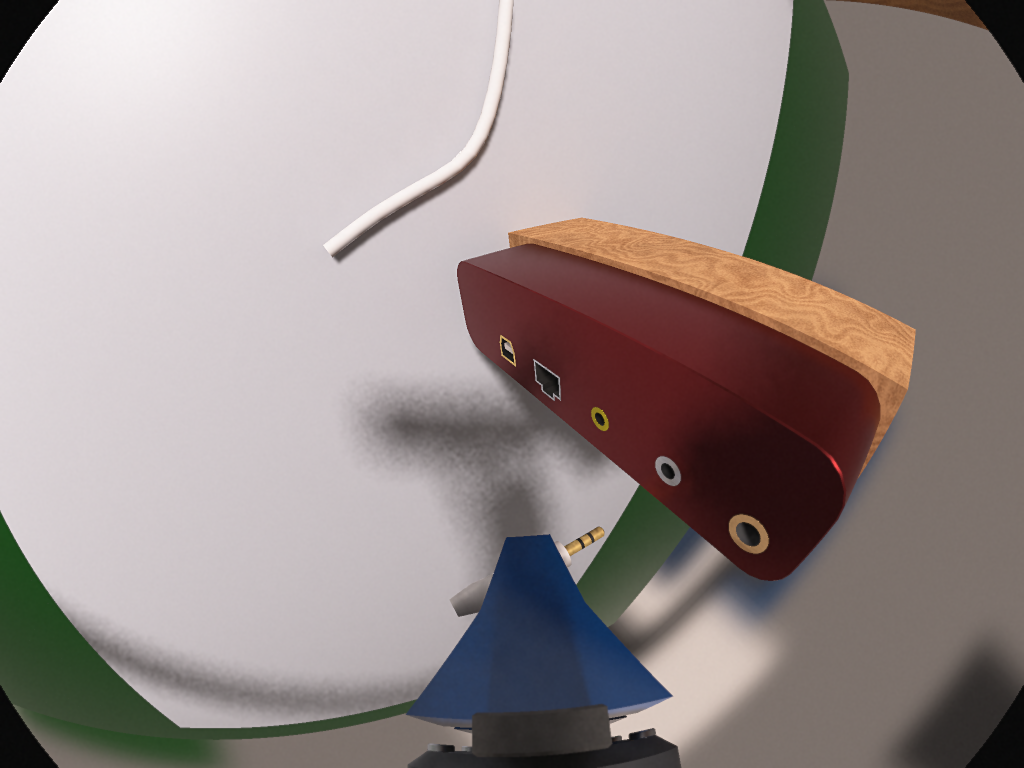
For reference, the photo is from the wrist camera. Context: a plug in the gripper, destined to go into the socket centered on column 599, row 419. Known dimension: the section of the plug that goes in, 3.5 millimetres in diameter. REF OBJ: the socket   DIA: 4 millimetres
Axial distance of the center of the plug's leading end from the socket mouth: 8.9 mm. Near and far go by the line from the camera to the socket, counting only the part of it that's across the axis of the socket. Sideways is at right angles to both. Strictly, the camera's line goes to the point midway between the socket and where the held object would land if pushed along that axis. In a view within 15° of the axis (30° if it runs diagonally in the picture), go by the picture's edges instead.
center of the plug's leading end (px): (602, 530)
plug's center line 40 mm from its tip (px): (480, 595)
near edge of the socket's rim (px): (602, 416)
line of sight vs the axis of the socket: 59 degrees
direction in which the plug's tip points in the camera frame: [0.87, -0.32, 0.37]
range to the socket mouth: 10.1 cm
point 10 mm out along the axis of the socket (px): (571, 435)
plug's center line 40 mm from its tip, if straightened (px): (484, 603)
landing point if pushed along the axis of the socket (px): (623, 514)
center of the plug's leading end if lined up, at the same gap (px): (574, 433)

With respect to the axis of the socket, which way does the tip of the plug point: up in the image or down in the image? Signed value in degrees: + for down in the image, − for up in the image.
+4

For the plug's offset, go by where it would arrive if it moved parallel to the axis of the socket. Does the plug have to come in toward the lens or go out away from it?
in

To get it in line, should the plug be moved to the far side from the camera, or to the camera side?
To the camera side, 19.1 mm.

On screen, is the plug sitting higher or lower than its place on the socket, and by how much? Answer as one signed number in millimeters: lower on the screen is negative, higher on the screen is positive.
-27.1 mm
